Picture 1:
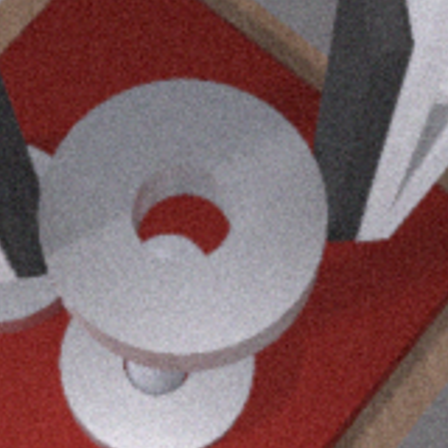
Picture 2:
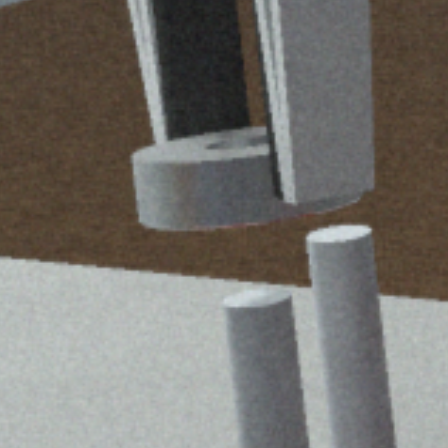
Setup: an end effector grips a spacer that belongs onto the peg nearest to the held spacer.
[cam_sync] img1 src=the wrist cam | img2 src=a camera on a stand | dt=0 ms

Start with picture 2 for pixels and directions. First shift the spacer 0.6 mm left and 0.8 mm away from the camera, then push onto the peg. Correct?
Not yet. Swing the spacer's top 4° toward the camera, pivoting on its lower end. Then make that move, and guide it straight on.
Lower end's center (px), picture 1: [184, 239]
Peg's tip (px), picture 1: [169, 272]
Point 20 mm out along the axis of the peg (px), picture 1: [178, 201]
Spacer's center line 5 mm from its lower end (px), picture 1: [183, 219]
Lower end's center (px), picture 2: [252, 208]
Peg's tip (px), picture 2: [256, 298]
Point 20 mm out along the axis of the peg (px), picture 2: [233, 100]
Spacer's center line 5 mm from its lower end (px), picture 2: [246, 158]
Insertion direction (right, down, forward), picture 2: [0.11, 0.99, 0.08]
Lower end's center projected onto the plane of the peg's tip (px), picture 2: [262, 299]
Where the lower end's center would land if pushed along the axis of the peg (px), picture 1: [180, 269]
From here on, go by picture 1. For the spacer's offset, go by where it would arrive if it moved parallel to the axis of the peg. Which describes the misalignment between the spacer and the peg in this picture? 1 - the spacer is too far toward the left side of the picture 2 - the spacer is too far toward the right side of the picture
2
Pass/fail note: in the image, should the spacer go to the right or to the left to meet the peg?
To the left
